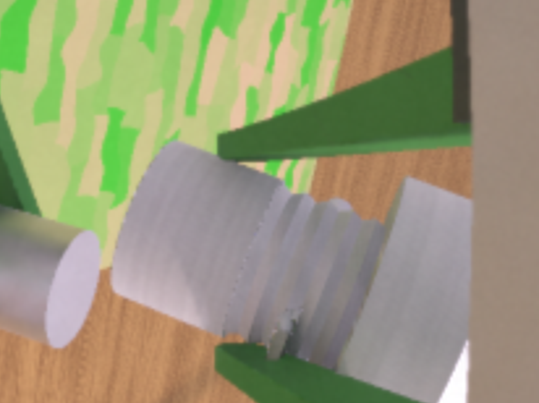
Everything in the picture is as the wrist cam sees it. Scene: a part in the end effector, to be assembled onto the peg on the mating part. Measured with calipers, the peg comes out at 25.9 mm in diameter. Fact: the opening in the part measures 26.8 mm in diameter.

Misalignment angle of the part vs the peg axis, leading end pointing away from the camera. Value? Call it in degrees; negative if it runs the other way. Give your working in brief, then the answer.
If it were straight, the part would be seen about 73° from end-on
It's seen about 76° from end-on
Its tail end leans 76 - 73 = 3° away from the camera, so its leading end points towards the camera
Answer: -3

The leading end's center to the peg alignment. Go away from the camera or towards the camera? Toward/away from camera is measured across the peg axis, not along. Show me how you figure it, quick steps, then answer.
Leading end at (147, 216), peg at (74, 289)
Gap along the axis ≈ 12.4 mm
Pushed straight on, it lands at (91, 202)
Its miss has a component of 7.6 px towards the camera
Scale that way ≈ 1.72 px/mm
Offset = 7.6 / 1.72 = 4.4 mm
Answer: Away

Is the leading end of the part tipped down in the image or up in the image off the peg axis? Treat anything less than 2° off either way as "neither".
Up

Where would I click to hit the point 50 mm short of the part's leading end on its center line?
(381, 308)

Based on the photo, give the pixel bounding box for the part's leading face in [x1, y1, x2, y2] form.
[109, 139, 180, 292]

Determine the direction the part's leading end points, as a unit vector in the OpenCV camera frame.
[-0.92, -0.35, 0.19]

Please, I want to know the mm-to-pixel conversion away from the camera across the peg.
1.7

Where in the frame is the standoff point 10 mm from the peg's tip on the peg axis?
(118, 302)

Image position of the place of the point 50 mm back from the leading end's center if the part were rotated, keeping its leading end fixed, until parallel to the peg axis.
(391, 279)

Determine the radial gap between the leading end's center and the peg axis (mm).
19.0 mm
